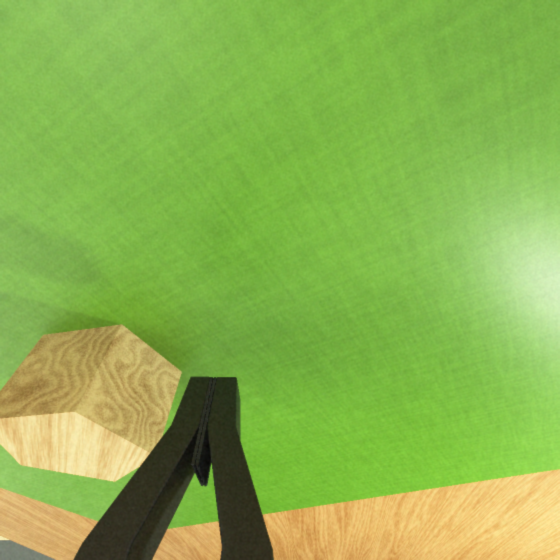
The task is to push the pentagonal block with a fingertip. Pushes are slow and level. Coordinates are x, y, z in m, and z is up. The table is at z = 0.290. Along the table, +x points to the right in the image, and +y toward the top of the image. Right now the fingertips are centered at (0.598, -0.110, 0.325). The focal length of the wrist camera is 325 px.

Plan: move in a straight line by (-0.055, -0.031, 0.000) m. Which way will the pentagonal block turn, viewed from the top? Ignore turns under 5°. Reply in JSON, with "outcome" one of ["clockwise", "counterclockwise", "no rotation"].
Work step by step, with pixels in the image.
The push goes from (216, 389) to (97, 426).
In the image, it goes mostly left.
The center of mass is at (94, 403). Projected to the push's height, it's at (79, 433).
The push's line passes through the center of mass.
Pushing left, through the center of mass, slides it with almost no turn.
Answer: {"outcome": "no rotation"}

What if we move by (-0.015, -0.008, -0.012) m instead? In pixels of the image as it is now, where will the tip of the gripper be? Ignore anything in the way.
(187, 374)

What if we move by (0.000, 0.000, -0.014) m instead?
(222, 357)

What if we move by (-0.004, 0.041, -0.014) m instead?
(196, 277)

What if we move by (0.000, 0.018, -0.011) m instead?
(215, 334)

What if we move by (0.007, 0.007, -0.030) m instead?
(244, 317)
